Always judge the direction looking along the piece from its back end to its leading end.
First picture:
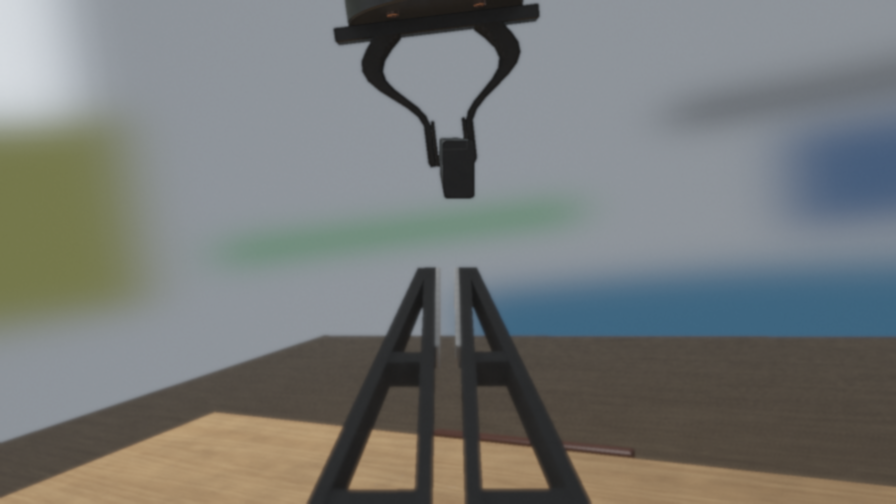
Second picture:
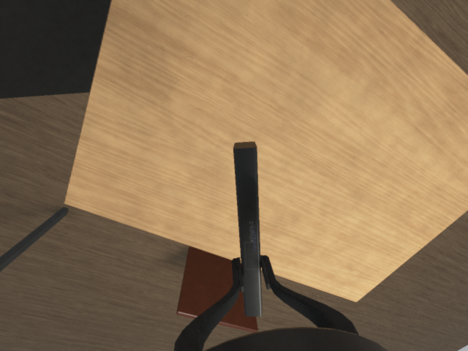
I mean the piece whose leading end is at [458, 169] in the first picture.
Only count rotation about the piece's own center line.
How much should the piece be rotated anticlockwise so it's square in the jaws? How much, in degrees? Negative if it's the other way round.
-6
